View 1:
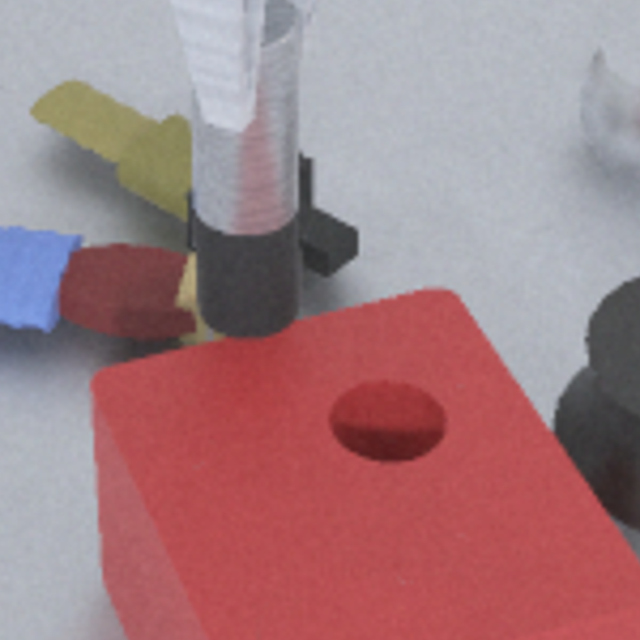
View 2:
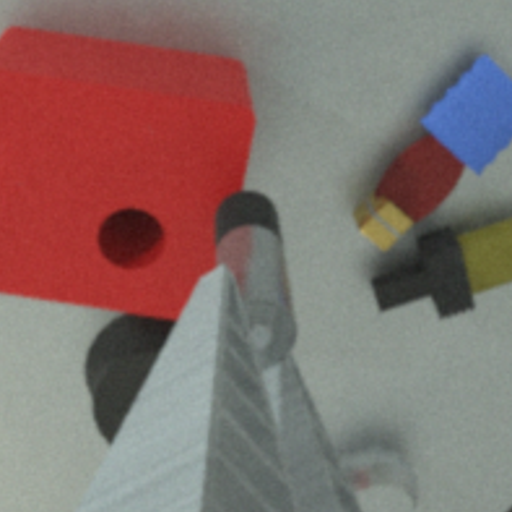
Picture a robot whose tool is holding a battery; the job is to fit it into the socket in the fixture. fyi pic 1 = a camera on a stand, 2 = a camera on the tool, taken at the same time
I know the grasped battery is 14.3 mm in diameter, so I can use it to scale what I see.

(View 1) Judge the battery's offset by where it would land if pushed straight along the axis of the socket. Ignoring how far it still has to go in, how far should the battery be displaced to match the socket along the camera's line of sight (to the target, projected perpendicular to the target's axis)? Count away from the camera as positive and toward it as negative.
-18.8 mm
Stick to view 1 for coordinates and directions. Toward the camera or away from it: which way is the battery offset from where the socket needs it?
Away
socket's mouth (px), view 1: [387, 420]
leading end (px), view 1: [248, 306]
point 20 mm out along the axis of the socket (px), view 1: [391, 306]
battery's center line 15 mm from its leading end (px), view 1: [246, 224]
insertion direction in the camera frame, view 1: [0.06, 0.83, 0.56]
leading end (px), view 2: [246, 219]
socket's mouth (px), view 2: [131, 239]
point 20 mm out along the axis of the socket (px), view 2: [126, 281]
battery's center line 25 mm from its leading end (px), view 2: [251, 270]
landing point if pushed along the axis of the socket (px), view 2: [245, 213]
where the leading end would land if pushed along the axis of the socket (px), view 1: [248, 323]
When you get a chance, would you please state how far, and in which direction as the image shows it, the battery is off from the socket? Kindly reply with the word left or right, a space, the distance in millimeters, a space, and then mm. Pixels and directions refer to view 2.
right 26.0 mm
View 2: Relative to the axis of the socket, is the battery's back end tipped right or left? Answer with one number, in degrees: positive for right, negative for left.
-1
